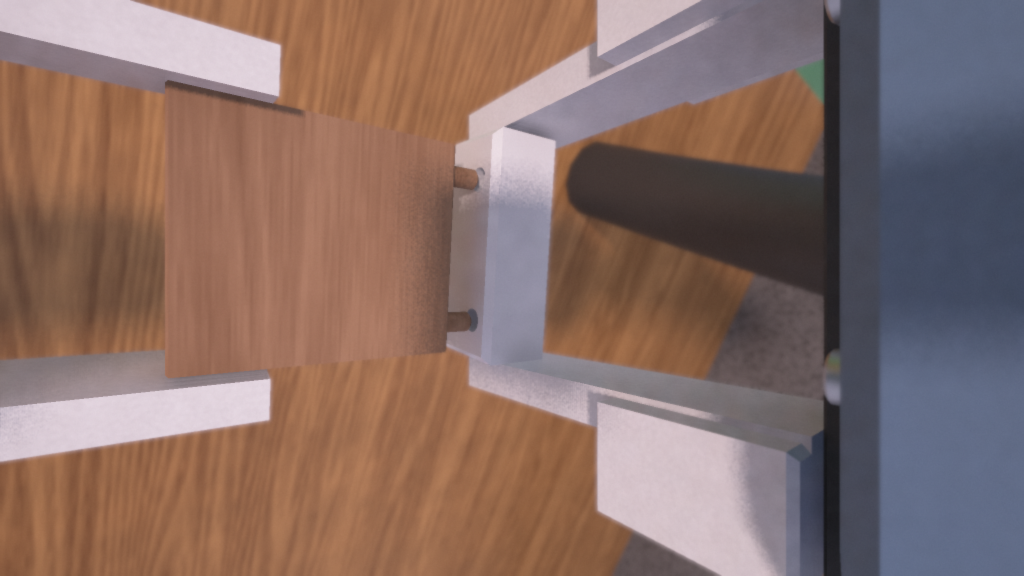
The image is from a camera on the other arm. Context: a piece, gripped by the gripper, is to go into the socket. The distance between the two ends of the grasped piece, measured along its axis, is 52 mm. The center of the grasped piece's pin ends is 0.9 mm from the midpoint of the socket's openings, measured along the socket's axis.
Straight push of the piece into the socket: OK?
Yes. It's lined up and straight, so push it straight in.

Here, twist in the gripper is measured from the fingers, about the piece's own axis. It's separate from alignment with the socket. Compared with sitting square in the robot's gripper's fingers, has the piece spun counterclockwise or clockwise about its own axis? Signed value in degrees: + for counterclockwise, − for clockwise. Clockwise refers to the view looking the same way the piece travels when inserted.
5

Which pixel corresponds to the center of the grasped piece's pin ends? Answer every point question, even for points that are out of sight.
(471, 251)

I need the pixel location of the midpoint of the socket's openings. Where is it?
(475, 250)

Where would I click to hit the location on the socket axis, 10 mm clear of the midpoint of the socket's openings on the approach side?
(433, 248)

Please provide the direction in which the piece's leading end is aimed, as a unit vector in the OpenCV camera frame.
[0.81, 0.00, 0.59]

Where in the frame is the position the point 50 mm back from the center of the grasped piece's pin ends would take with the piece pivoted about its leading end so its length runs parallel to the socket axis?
(185, 233)

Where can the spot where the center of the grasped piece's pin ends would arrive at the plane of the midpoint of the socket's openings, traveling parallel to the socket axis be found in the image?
(474, 251)
